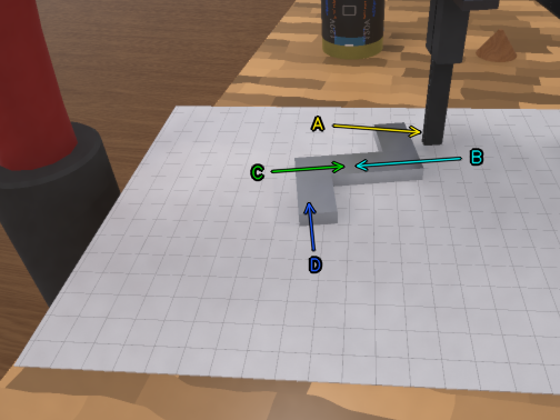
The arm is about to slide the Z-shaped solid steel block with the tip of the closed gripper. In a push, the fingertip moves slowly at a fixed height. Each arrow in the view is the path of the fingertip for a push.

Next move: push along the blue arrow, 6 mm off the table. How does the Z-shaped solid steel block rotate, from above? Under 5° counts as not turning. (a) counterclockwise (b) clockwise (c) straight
b
